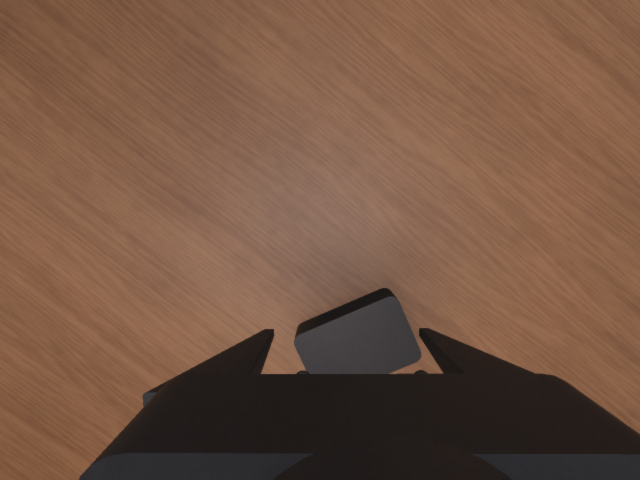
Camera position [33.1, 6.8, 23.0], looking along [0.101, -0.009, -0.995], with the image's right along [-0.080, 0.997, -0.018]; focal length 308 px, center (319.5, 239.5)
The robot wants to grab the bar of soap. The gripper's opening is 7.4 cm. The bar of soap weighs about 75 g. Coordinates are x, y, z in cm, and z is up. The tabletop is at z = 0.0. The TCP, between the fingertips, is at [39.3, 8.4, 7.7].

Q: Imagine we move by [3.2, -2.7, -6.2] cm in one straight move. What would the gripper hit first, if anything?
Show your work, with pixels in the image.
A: Path of the gripper's tip: [346, 332] to [299, 337]
Height above the table: 7.7 cm to 1.5 cm
After 6.6 cm, a finger hits the bar of soap at [356, 339].
Answer: The bar of soap

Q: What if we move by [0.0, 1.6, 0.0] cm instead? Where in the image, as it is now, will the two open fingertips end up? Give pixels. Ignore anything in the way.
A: [305, 335] and [450, 334]

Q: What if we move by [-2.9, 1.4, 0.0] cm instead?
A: [306, 279] and [454, 278]

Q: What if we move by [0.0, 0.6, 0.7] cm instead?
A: [283, 339] and [434, 338]

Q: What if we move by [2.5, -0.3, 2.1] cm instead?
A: [257, 403] and [421, 403]

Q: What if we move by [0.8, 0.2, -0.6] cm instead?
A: [279, 342] and [417, 342]

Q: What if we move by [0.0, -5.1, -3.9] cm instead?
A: [205, 301] and [320, 300]

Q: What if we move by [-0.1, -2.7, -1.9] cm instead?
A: [233, 312] and [362, 312]

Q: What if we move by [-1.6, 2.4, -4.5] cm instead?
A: [323, 285] and [437, 284]
